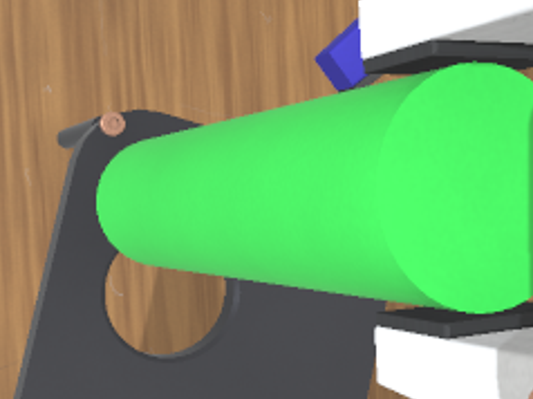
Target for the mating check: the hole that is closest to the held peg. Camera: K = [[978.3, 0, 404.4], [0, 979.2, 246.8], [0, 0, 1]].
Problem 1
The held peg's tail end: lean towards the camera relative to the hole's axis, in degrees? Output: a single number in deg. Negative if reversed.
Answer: 0.1
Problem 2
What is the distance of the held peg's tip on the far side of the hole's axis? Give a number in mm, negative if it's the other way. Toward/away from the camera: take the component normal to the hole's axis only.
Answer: -6.6
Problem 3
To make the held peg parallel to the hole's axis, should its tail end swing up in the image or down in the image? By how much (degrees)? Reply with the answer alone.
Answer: Up, 0.1 degrees
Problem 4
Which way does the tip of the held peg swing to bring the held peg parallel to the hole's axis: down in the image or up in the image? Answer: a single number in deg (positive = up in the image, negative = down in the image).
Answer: -0.1
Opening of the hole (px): [173, 292]
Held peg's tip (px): [161, 202]
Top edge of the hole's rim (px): [178, 226]
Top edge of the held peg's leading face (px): [166, 139]
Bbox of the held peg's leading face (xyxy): [96, 139, 221, 266]
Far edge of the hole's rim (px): [235, 295]
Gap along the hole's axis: 7.5 mm
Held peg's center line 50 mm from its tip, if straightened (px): [249, 198]
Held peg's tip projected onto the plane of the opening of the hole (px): [151, 203]
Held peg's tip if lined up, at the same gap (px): [183, 294]
